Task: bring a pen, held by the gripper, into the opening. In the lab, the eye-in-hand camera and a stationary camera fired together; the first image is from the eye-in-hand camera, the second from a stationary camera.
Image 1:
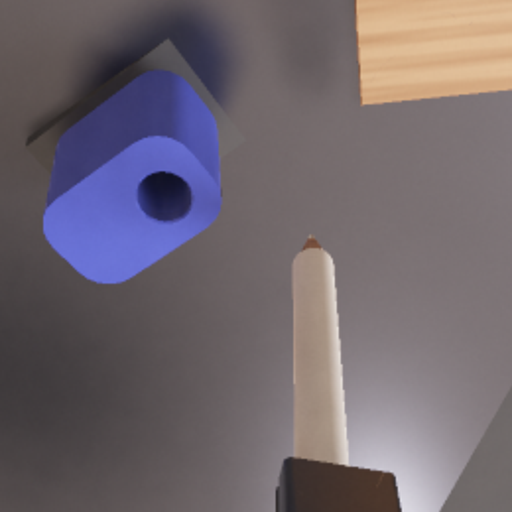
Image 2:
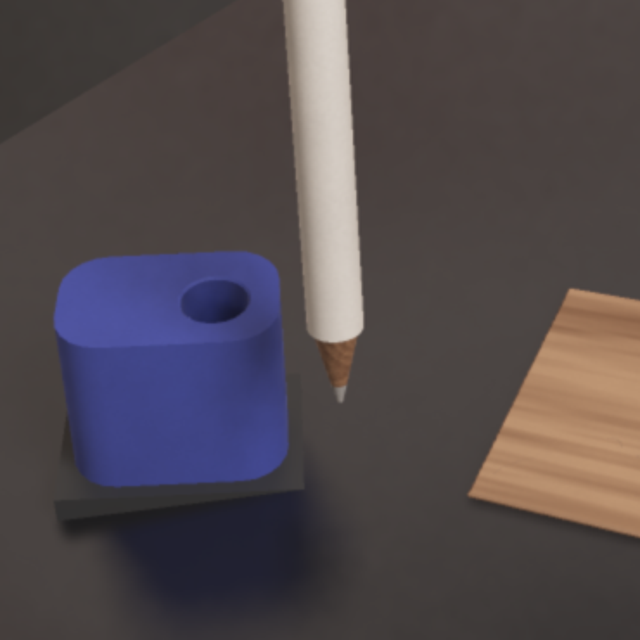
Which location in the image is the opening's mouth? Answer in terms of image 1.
[164, 197]
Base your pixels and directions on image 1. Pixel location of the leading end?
[311, 235]
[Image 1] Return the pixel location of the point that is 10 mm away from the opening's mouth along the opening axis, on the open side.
[163, 221]
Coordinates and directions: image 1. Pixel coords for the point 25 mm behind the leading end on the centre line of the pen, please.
[314, 290]
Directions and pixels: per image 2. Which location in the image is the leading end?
[340, 400]
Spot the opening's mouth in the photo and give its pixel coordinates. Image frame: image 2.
[214, 299]
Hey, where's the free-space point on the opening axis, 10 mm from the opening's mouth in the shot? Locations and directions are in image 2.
[210, 255]
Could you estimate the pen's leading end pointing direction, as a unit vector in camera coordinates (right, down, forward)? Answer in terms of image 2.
[0.06, 0.92, 0.39]
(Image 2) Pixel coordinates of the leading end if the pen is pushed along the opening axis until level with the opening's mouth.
[340, 401]
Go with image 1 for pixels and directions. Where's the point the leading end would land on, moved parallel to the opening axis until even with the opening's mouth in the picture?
[311, 235]
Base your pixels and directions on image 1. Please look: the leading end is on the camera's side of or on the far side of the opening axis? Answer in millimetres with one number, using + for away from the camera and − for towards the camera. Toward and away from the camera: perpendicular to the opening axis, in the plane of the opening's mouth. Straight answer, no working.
12.6
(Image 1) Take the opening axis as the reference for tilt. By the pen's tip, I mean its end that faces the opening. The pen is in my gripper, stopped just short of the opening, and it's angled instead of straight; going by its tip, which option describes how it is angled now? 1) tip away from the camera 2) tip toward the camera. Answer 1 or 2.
1
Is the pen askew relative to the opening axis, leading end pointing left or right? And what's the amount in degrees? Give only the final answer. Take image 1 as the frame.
4 deg right
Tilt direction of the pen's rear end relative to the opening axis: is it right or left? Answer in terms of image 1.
left
